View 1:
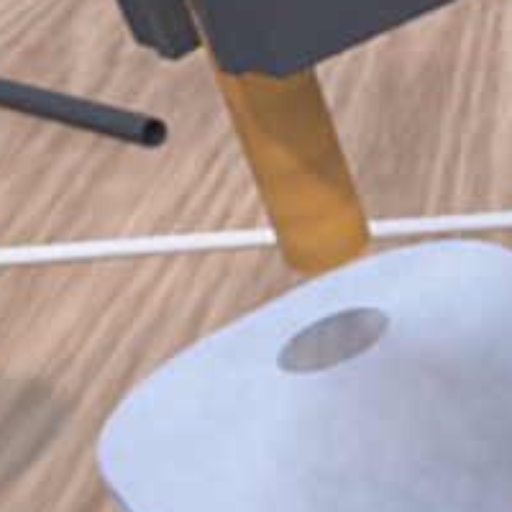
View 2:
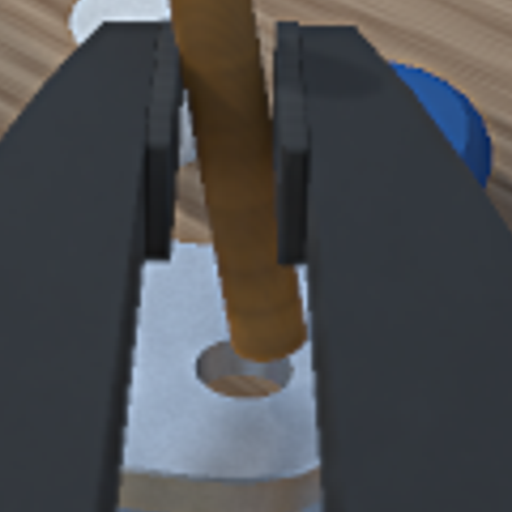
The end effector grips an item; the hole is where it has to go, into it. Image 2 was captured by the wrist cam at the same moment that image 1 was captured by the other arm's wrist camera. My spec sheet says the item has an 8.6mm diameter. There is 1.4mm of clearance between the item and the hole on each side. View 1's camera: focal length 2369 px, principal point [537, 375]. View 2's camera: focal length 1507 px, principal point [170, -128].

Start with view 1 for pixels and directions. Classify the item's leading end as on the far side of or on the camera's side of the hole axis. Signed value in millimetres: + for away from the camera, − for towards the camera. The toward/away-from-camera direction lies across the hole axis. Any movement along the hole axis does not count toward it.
4.0
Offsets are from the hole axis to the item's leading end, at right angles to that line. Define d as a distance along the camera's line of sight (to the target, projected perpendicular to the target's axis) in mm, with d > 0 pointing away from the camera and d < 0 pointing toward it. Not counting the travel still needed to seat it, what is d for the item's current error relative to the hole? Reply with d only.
4.0
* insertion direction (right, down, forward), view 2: [0.00, 0.95, 0.30]
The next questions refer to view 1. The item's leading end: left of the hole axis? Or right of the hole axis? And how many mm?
3.1 mm right
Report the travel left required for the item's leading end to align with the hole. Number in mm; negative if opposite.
3.1
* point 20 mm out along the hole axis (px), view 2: [247, 213]
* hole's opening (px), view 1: [332, 339]
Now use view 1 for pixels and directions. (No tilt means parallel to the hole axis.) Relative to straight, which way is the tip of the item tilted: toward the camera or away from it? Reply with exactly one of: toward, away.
away
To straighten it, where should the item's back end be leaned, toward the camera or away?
It should be leaned away from the camera.
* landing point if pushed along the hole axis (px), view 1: [355, 311]
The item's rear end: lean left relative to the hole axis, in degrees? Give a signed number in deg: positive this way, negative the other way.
-3.4
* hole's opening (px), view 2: [244, 367]
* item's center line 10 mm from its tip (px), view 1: [296, 158]
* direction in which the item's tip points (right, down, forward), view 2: [0.17, 0.94, 0.29]
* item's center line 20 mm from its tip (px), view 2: [241, 177]
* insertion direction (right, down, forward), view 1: [0.33, 0.83, 0.45]
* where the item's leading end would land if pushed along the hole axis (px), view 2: [267, 392]
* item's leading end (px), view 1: [327, 247]
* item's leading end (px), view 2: [269, 338]
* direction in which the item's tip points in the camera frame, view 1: [0.24, 0.78, 0.58]
